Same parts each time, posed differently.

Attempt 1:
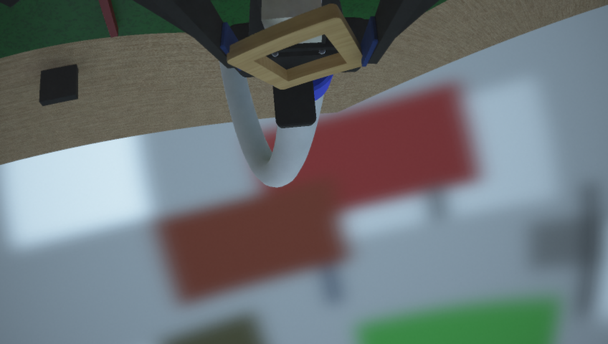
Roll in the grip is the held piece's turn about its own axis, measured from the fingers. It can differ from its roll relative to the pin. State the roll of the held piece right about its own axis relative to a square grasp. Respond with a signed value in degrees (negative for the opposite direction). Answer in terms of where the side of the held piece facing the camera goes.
-21.5
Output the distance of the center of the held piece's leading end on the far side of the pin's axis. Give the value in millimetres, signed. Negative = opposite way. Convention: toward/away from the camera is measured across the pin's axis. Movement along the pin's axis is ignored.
-3
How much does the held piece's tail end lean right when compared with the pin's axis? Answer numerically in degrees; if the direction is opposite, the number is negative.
6.6
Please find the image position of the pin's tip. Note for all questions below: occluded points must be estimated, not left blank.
(294, 31)

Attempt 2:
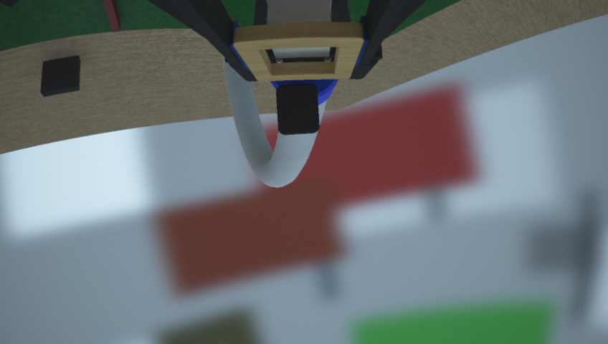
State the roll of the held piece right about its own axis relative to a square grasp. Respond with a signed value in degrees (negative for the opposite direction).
0.0
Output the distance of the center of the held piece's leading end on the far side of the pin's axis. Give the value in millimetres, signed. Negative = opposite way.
0
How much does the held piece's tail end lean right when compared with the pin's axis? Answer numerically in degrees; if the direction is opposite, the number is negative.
0.0
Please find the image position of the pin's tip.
(300, 46)

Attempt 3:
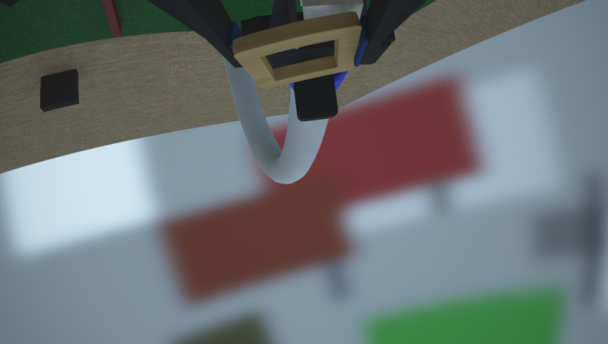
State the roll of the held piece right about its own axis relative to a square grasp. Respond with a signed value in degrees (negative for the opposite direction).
-3.0
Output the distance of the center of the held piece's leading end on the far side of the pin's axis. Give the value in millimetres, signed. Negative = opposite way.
-2
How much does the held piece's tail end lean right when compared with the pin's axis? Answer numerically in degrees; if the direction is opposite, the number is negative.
7.6
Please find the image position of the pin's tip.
(332, 19)

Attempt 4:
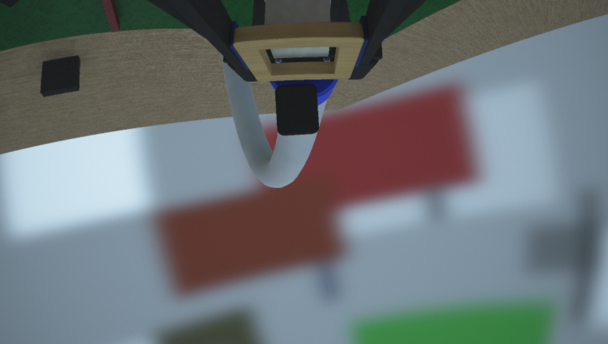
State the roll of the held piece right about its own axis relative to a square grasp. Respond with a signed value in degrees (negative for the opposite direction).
0.0
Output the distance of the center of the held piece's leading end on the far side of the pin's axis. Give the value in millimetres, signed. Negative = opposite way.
2
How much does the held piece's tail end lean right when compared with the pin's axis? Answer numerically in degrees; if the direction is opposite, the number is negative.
0.0
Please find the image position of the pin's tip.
(299, 45)

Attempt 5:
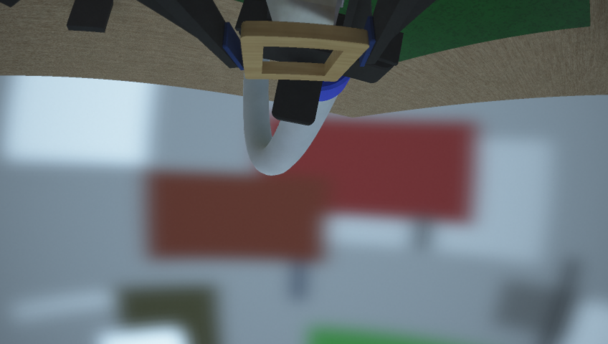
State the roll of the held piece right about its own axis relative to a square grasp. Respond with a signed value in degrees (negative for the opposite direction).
12.2
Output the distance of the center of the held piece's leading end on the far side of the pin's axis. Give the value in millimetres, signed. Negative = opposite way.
13
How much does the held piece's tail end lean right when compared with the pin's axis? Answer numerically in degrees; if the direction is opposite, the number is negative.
14.5
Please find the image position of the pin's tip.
(301, 18)

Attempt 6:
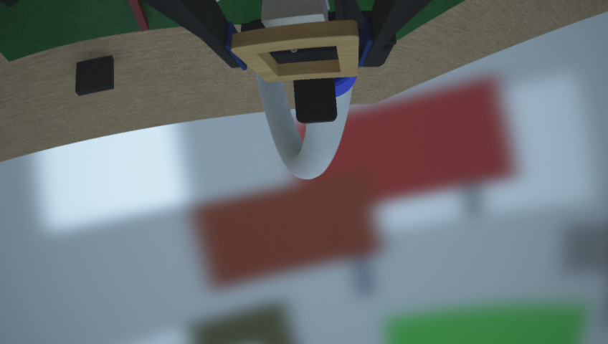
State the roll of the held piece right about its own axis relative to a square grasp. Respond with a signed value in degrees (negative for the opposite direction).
-7.9
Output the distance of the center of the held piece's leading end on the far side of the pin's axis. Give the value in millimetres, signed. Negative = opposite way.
0
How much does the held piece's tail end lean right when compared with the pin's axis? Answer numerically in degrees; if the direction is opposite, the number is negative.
0.0
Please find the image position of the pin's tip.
(297, 30)

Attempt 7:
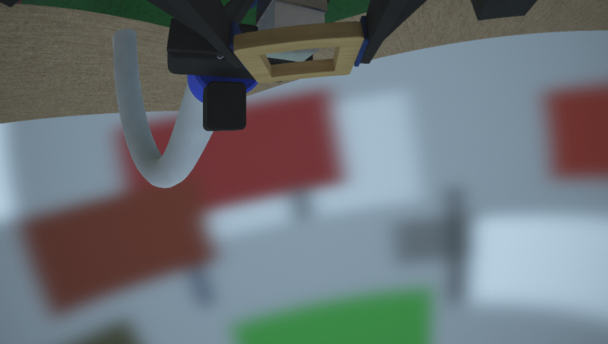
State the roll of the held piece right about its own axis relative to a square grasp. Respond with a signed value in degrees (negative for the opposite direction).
0.1
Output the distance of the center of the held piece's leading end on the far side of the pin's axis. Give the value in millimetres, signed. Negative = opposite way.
-12
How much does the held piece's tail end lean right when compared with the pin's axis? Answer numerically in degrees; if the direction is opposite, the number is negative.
4.7
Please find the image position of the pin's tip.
(289, 49)

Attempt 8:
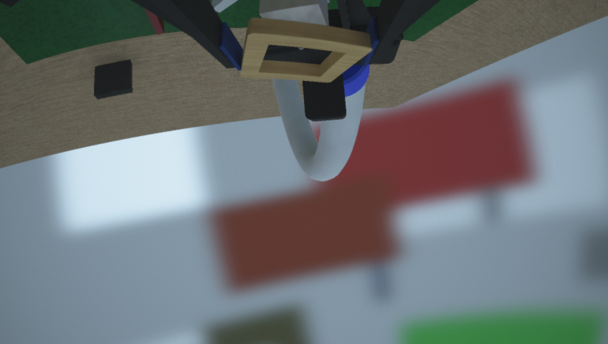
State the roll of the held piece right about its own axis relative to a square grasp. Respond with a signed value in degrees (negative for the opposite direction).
18.7
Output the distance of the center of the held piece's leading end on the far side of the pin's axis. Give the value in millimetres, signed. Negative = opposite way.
0
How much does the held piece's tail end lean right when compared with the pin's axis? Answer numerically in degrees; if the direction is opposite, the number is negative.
0.0
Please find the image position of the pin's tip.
(296, 22)
